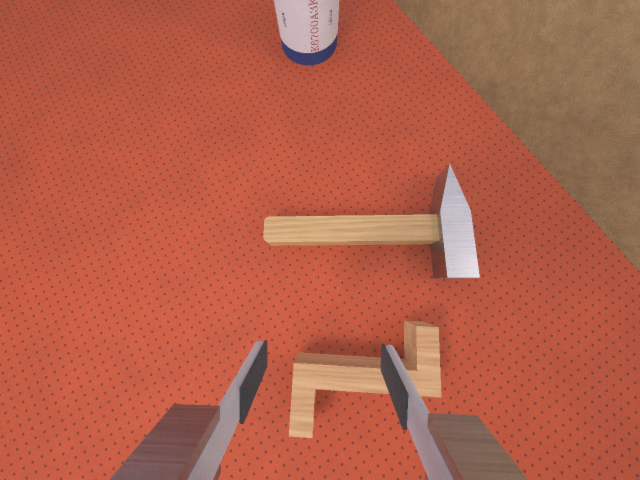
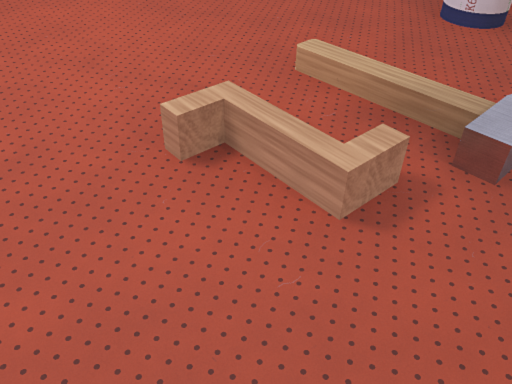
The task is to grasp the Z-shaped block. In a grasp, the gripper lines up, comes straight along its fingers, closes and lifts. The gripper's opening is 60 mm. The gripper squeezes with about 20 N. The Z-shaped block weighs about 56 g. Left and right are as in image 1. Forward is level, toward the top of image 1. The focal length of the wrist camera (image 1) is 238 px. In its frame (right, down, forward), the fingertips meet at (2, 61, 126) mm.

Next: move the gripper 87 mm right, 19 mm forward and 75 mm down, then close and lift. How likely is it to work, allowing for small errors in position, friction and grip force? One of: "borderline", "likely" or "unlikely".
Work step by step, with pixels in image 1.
Open fingertips: (391, 306) and (462, 307)
Their height above the table: 18 mm
Way in: clear.
Between the pads: nothing. They close 3 mm to the side of it.
Answer: unlikely

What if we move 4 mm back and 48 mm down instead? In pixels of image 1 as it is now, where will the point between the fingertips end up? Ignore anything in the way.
(324, 341)

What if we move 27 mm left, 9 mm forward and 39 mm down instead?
(285, 325)
